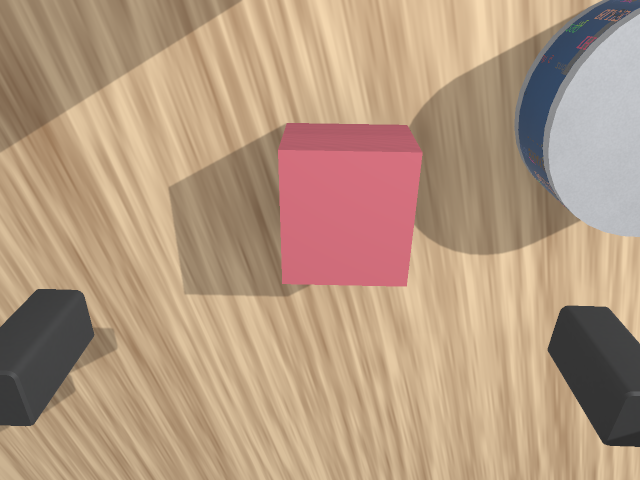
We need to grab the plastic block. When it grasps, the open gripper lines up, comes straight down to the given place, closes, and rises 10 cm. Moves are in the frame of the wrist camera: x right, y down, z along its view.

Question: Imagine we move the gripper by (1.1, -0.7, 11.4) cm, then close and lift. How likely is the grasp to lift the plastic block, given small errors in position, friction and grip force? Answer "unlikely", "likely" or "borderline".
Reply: borderline
